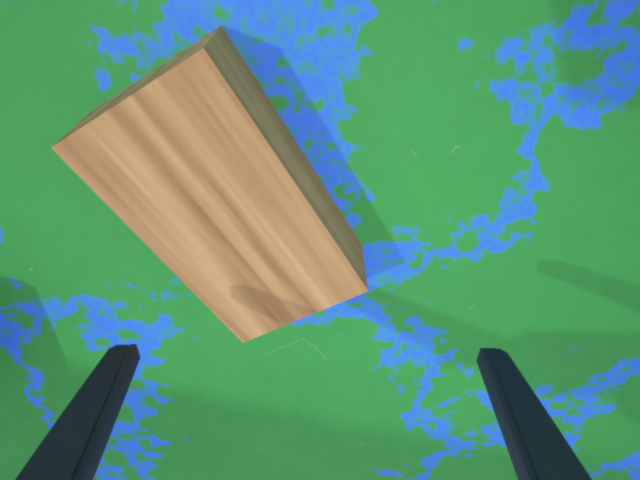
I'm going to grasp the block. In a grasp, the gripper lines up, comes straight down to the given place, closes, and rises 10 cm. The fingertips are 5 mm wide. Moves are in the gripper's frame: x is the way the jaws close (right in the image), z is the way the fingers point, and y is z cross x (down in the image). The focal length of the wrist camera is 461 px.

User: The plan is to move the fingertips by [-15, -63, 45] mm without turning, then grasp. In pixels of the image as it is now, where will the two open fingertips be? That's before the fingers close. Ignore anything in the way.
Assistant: [82, 23] and [422, 31]

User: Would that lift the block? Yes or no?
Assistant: No

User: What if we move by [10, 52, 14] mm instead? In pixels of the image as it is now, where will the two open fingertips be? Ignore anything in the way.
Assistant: [215, 424] and [460, 426]
